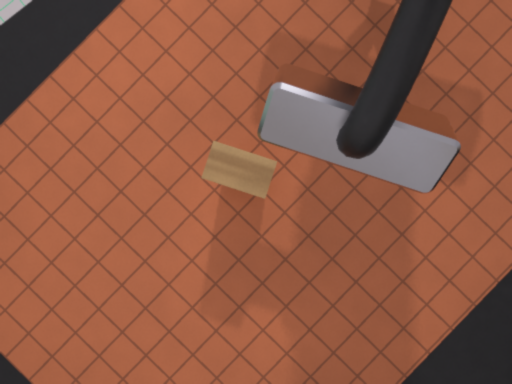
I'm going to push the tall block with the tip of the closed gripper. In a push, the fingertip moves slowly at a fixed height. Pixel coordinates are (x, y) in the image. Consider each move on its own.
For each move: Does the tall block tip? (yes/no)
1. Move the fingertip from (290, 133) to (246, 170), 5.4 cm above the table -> yes
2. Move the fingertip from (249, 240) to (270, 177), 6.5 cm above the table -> yes
